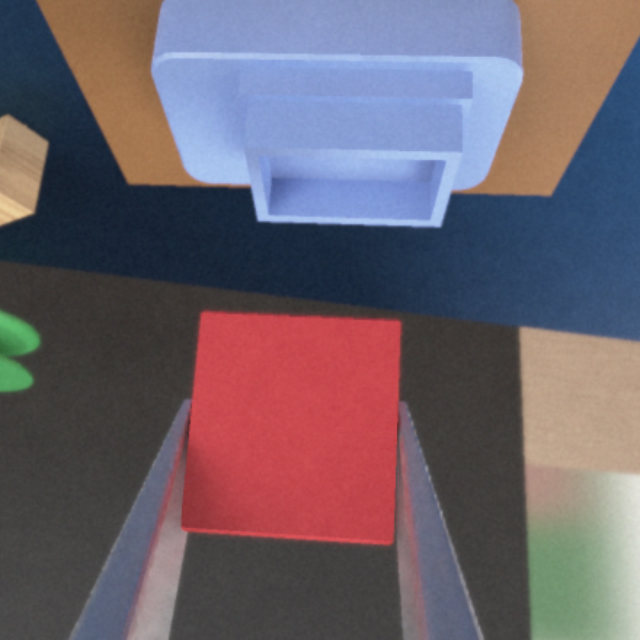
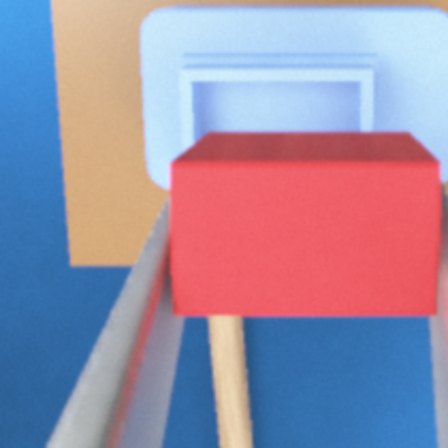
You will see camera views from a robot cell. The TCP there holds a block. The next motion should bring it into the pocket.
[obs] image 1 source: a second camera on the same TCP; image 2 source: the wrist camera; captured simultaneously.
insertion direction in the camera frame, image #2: [0.01, -0.22, 0.98]
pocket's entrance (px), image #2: [276, 131]
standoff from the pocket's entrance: 39.0 mm

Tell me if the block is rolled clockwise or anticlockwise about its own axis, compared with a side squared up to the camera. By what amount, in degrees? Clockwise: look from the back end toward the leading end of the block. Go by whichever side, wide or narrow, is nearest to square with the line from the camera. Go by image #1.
anticlockwise, 3.7 degrees
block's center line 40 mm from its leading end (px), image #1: [291, 513]
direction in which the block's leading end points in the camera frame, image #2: [0.01, -0.13, 0.99]
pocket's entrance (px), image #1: [350, 190]
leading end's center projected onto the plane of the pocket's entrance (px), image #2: [312, 147]
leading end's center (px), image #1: [303, 330]
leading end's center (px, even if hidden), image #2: [309, 188]

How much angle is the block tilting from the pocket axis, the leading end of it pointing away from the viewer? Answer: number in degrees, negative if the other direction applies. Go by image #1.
-5.0
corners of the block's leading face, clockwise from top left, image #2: [212, 134], [405, 134], [404, 241], [215, 241]
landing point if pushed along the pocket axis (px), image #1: [312, 178]

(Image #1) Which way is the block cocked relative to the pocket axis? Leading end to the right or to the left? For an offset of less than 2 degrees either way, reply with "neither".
neither
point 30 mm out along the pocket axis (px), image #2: [268, 158]

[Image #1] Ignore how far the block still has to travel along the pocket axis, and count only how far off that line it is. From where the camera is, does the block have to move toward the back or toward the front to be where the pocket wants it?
back

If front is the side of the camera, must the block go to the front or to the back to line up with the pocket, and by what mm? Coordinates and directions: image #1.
To the back, 4.0 mm.
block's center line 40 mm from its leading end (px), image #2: [305, 233]
